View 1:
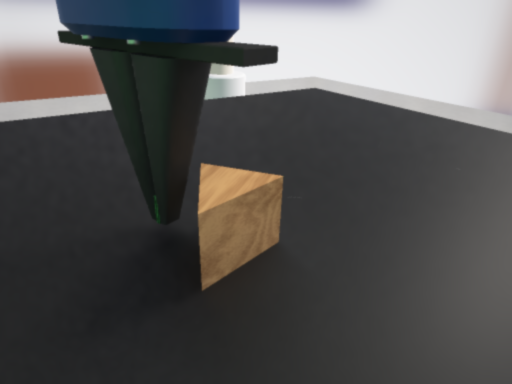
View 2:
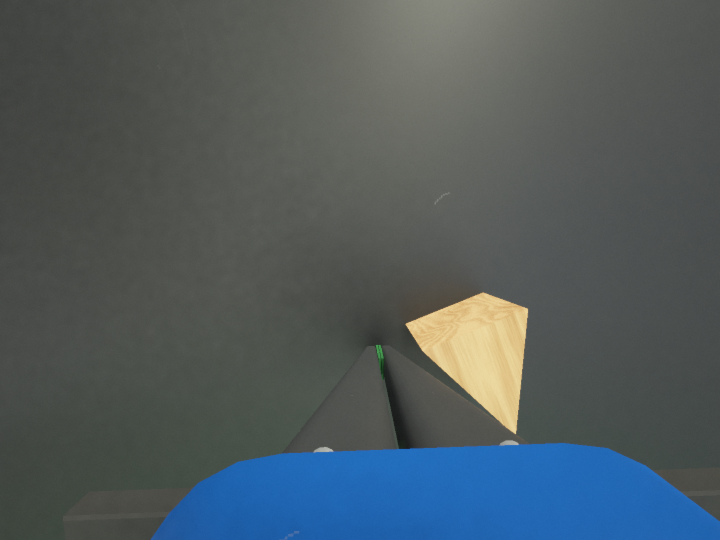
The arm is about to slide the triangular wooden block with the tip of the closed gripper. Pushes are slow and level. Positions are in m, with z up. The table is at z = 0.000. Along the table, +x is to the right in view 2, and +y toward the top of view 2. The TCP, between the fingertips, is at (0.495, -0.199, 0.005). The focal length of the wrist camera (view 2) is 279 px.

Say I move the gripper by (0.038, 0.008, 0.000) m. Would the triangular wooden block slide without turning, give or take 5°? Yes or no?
No

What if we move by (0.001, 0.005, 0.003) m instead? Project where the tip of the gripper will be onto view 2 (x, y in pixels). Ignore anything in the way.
(381, 348)
